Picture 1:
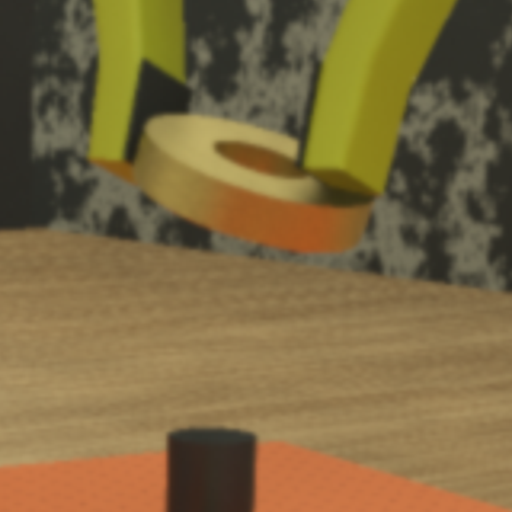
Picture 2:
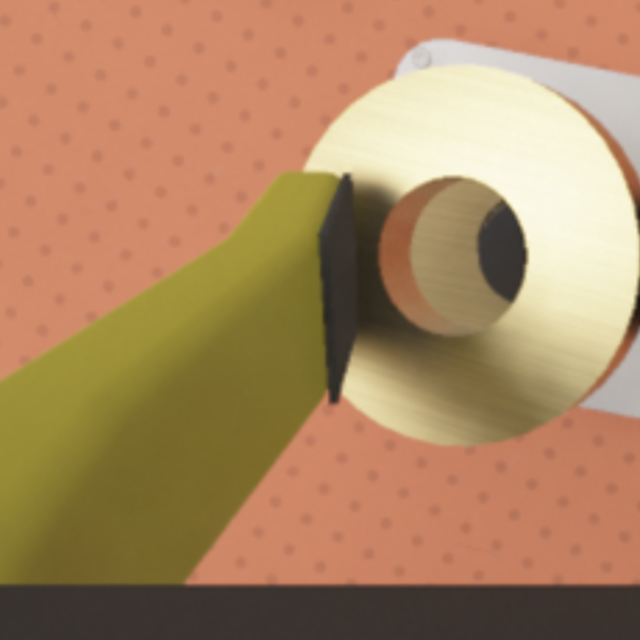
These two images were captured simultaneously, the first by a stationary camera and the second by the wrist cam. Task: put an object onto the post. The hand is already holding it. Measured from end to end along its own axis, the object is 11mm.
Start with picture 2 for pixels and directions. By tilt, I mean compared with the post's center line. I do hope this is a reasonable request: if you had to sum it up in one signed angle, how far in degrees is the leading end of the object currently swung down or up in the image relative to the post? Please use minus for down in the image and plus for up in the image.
-3°
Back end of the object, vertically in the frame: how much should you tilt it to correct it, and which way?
3°, down
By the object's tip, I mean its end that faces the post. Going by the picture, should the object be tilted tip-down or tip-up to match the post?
tip-up
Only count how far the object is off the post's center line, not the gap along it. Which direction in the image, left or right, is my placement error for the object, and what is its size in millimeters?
Left, 9.0 mm
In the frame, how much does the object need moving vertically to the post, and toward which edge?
4.0 mm, toward the bottom edge
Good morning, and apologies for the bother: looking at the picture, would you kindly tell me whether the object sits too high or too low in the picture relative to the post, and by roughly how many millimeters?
Too high, by 4.0 mm
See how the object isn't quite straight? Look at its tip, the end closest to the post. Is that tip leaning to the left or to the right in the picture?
Right
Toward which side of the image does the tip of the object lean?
Right
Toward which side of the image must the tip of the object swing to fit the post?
Left
